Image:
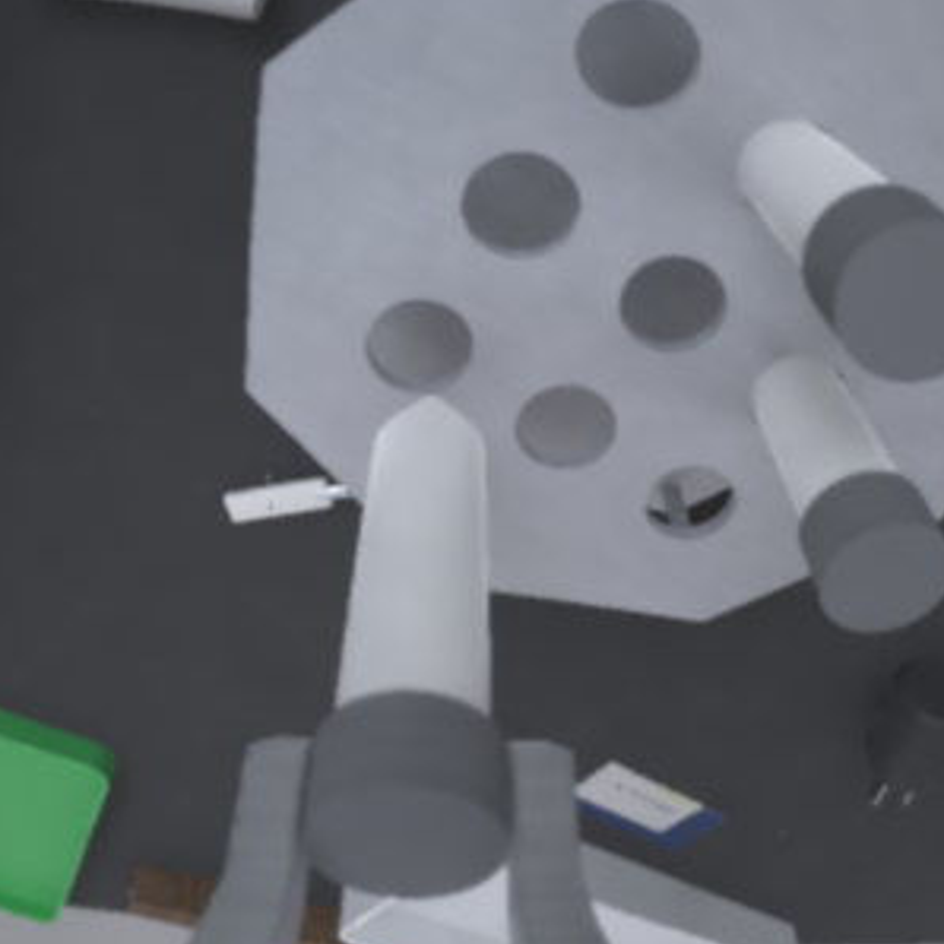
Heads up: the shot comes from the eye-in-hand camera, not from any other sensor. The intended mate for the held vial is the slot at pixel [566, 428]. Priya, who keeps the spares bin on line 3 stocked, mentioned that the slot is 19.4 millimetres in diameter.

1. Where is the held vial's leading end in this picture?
(432, 406)
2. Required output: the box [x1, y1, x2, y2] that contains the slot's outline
[515, 384, 616, 469]
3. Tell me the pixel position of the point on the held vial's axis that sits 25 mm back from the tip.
(427, 482)
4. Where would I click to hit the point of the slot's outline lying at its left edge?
(515, 430)
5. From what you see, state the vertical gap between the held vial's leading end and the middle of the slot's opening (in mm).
4
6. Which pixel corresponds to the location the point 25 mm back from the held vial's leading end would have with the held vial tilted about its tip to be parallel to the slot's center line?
(427, 486)
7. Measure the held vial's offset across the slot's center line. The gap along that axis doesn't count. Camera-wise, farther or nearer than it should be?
Nearer
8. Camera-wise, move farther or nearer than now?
Farther
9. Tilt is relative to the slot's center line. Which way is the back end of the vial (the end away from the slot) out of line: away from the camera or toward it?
Toward it
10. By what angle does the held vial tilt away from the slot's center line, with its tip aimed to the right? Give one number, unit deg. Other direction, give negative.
-0.1
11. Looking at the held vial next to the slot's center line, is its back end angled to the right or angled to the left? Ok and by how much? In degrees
0.1° right
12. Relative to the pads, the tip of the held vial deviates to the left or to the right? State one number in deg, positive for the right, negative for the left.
0.0
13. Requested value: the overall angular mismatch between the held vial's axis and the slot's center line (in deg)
2.0
